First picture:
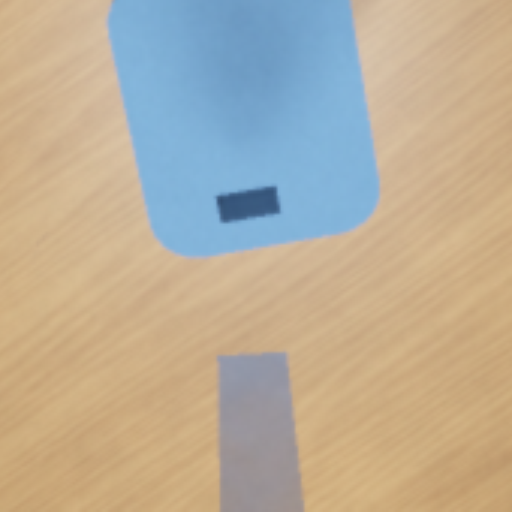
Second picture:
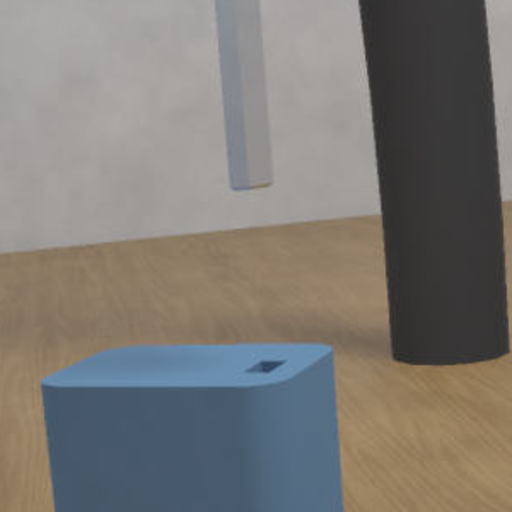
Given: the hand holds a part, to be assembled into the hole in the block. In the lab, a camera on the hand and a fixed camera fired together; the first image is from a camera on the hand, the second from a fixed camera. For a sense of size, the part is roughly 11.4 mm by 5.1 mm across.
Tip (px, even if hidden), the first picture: [252, 363]
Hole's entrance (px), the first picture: [248, 204]
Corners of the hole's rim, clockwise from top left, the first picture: [215, 195], [275, 185], [281, 213], [221, 223]
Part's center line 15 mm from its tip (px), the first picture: [257, 441]
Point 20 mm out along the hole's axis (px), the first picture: [249, 271]
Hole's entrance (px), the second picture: [265, 366]
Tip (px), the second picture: [252, 188]
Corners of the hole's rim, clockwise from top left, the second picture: [242, 372], [261, 361], [287, 360], [269, 372]
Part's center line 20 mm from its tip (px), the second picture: [245, 100]
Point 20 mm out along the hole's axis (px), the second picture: [258, 282]
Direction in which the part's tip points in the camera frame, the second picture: [0.10, 0.98, 0.16]
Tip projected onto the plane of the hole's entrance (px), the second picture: [265, 366]
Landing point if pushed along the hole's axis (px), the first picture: [249, 204]
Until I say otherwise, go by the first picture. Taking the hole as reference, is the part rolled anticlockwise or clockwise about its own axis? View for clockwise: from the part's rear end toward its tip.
Clockwise
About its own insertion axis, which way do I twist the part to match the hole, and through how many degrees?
Counterclockwise, through 9 degrees.
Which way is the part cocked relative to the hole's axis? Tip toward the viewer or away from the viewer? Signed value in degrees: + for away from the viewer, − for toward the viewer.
1
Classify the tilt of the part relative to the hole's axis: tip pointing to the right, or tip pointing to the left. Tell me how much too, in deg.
2° left
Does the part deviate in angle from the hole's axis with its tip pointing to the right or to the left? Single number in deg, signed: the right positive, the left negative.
-2
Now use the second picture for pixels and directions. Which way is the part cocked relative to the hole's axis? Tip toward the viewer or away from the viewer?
Toward
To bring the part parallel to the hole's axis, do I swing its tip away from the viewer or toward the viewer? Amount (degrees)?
2° away
